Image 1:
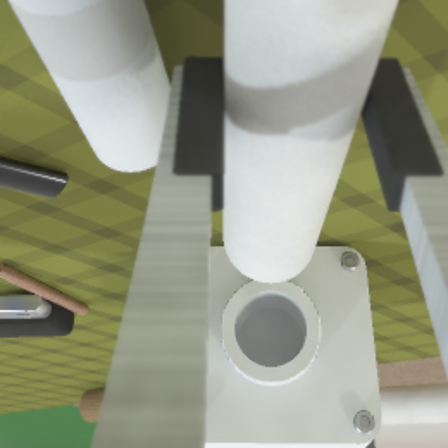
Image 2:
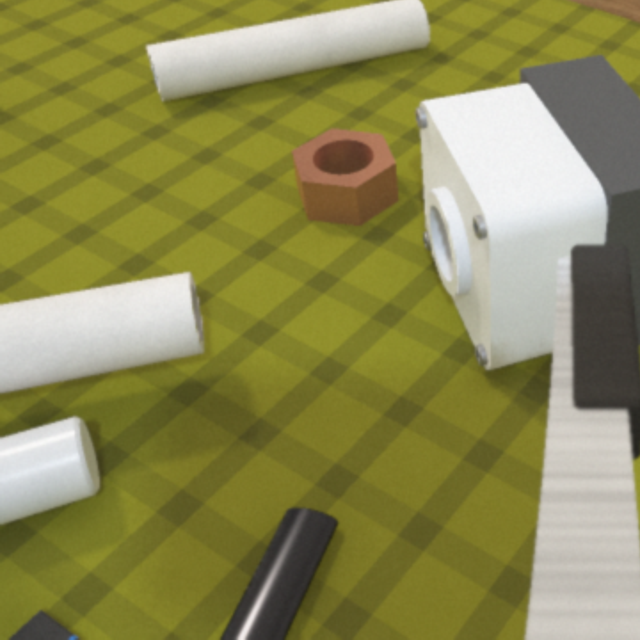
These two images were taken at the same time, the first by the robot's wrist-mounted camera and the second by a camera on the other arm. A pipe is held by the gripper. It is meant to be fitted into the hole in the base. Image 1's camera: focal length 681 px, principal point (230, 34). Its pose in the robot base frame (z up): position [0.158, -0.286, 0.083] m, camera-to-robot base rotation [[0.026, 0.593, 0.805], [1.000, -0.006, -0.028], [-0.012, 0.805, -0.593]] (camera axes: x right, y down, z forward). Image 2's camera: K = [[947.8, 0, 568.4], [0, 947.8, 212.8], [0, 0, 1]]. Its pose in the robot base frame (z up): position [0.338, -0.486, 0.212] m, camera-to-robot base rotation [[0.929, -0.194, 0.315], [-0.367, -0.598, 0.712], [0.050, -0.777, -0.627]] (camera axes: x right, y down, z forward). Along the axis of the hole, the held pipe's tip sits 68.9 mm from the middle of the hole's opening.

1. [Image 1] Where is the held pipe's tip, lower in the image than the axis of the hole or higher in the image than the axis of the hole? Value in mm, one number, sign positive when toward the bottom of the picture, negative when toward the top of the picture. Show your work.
Tip at (269, 235), hole at (270, 327)
Gap along the axis ≈ 68.9 mm
Pushed straight in, it lands at (270, 311)
Its miss has a component of 16.0 px toward the top of the picture
Scale that way ≈ 3.28 px/mm
Offset = 16.0 / 3.28 = 4.9 mm
Final answer: -4.9
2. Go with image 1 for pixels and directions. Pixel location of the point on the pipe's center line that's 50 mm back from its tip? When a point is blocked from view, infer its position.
(285, 140)
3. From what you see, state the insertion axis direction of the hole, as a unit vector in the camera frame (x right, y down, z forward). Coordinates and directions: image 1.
[0.05, 0.59, 0.80]
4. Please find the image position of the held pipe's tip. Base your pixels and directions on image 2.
(197, 312)
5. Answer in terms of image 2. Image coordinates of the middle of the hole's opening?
(441, 243)
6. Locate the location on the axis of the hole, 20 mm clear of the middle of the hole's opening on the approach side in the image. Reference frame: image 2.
(373, 258)
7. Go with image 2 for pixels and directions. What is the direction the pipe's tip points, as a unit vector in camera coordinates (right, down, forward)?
[0.94, -0.17, 0.29]
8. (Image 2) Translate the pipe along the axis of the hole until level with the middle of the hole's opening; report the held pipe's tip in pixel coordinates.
(441, 255)
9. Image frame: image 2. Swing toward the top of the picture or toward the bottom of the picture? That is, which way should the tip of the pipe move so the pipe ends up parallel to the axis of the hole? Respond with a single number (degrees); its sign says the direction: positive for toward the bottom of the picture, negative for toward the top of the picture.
-3
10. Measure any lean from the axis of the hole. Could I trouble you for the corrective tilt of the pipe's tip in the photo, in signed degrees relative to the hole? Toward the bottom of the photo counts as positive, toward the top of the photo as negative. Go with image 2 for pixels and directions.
-3°
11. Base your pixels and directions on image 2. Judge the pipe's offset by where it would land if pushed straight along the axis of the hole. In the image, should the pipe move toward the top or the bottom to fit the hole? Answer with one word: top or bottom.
top
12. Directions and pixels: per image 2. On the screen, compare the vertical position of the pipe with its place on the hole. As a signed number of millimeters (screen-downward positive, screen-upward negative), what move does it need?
-3.6 mm
